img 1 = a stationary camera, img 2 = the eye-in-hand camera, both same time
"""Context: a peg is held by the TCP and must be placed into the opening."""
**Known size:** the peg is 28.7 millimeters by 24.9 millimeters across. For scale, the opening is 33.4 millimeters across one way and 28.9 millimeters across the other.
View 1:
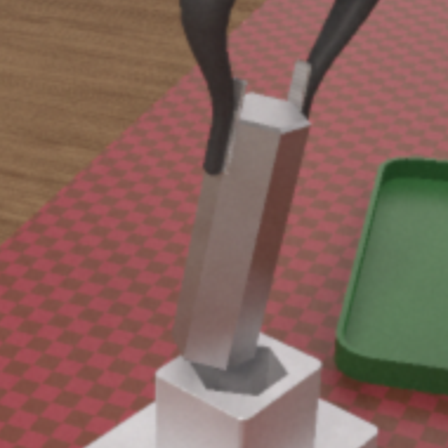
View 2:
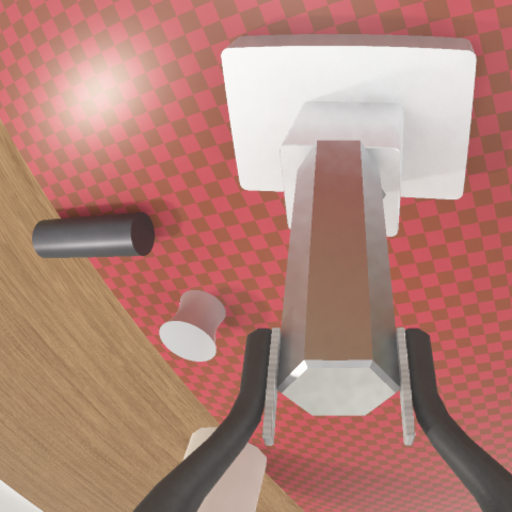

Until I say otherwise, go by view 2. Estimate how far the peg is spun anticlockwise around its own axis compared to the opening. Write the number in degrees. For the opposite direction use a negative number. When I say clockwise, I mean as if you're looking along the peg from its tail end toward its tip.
-3

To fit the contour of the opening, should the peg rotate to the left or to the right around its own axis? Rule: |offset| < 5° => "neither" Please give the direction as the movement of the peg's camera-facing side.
neither

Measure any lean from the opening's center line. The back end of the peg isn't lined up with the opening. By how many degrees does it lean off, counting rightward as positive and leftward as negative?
+9°

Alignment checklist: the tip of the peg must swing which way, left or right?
right

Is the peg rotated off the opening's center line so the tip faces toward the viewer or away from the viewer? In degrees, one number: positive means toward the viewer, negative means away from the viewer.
3

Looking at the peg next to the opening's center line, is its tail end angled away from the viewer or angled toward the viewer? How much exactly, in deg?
away, 3°

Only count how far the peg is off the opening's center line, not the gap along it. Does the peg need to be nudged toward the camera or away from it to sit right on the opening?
Away from it

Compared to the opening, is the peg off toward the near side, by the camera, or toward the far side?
Toward the near side, 11.2 mm.

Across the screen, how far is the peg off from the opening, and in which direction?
3.0 mm to the left

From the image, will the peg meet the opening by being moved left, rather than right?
No

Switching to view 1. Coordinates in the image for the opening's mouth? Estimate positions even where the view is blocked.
(238, 367)

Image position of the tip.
(211, 348)

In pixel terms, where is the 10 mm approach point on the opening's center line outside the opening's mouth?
(239, 342)

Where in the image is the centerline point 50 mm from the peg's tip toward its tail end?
(240, 218)

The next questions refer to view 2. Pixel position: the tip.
(338, 168)

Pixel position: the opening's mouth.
(340, 192)

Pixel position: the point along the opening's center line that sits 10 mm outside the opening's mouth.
(336, 208)

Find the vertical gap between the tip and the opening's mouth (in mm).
2.3 mm

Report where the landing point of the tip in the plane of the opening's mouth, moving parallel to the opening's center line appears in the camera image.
(339, 165)

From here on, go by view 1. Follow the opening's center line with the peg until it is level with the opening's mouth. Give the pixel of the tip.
(211, 354)
